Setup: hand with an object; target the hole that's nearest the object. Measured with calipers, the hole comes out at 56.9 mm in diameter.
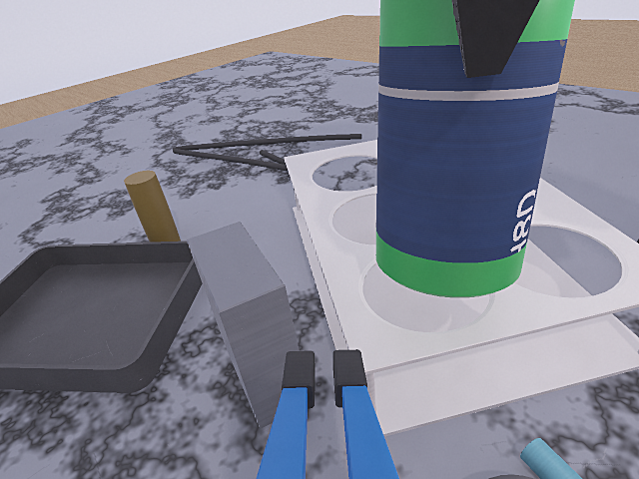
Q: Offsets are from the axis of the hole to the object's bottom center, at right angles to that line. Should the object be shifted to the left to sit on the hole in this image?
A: Yes
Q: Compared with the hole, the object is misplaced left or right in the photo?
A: Right
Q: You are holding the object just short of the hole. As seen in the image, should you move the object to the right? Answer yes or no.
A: No
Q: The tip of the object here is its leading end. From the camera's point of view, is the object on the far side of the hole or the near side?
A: The near side
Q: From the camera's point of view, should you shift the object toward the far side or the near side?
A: The far side
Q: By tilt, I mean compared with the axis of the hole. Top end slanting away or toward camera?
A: away
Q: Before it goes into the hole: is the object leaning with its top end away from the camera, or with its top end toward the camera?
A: away
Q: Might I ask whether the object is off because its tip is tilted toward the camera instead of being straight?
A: Yes
